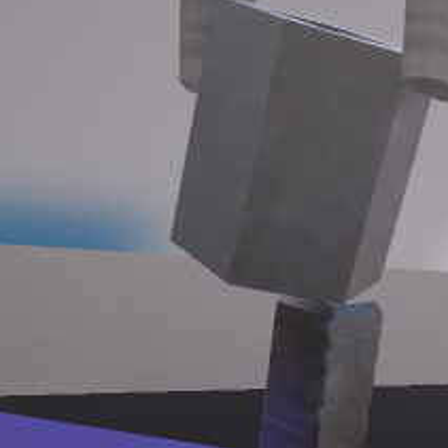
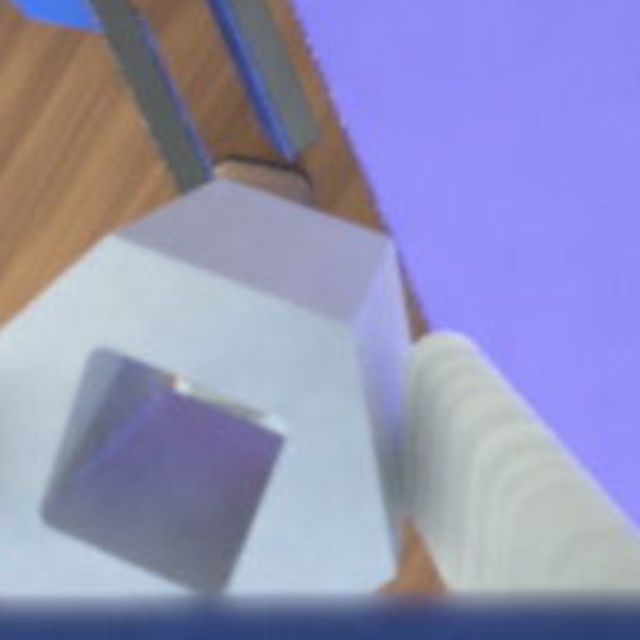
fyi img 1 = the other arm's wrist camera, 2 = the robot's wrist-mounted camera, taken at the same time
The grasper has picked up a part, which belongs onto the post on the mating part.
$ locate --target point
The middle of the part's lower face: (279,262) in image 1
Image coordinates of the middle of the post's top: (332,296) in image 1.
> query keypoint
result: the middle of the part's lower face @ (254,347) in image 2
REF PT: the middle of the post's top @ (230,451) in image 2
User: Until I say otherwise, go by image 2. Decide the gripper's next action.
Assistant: Tilt the part's rear end 9° right and 2° to the far side, pivoting on its leading end. Twist it 7° counterclockwise, as seen from its rear end. Shift the part 1.4 mm left and 12.4 mm to the far side. Then slide it straight on.
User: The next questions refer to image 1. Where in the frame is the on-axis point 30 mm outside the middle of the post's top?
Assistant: (358,104)
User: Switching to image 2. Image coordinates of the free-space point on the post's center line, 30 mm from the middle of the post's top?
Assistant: (214,606)
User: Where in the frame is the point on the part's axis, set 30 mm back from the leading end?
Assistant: (171,456)
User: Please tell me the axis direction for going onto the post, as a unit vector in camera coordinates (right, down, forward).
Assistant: [0.18, -0.26, 0.95]
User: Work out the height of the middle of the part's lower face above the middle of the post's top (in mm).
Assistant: 5.9 mm
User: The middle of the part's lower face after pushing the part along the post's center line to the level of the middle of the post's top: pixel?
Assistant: (255,328)
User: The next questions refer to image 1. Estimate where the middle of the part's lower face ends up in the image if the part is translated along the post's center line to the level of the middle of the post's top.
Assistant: (274,301)
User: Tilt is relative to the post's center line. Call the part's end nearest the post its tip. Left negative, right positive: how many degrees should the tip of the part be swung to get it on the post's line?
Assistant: 6°
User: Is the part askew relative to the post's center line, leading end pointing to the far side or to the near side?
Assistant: Far side
